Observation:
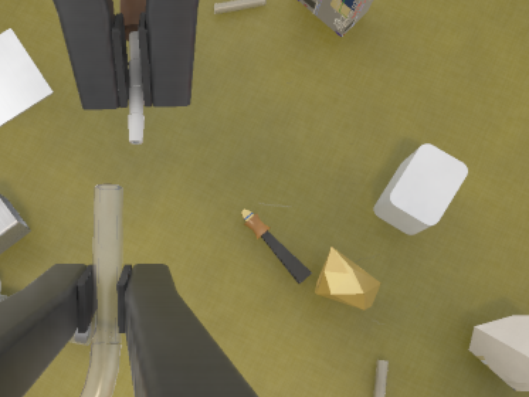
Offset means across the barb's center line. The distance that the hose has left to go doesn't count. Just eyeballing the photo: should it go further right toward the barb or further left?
It should go further right.
